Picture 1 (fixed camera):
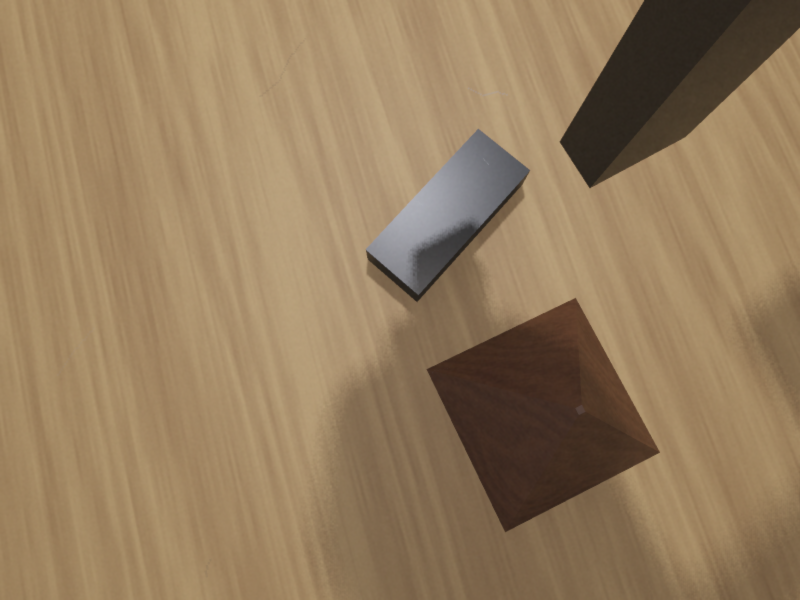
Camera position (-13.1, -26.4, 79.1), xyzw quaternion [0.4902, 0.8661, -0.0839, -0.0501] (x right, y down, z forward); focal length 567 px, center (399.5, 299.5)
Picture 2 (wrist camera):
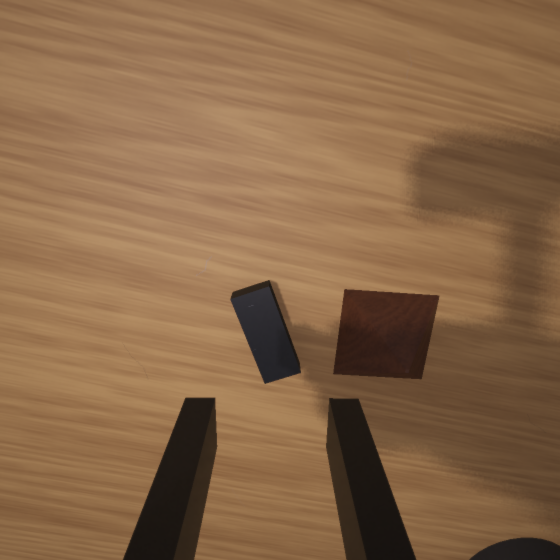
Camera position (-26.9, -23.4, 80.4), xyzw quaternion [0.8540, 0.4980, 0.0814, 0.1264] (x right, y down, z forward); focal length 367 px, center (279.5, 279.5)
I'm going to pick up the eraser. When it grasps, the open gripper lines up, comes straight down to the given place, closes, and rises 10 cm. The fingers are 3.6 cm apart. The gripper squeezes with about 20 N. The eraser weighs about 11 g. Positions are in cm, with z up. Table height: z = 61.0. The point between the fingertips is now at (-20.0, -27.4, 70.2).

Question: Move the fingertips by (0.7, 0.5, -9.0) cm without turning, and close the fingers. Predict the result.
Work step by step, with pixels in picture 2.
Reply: Open fingertips: (255, 320) and (318, 321)
Their height above the table: 0.2 cm
Way in: a finger hits the eraser at (247, 340).
Answer: A finger hits the eraser on the way in.
